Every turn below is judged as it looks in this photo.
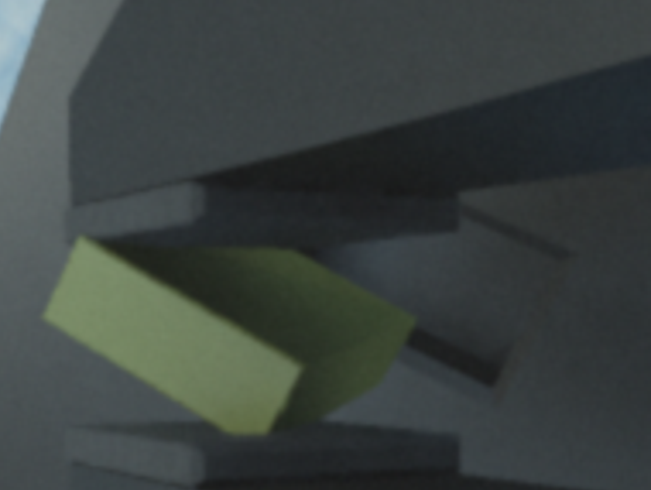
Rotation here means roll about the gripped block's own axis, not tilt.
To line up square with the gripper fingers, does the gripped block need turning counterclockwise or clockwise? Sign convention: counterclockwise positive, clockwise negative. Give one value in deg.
30.0
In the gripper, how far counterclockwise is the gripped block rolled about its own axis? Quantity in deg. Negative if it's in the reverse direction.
-30.0
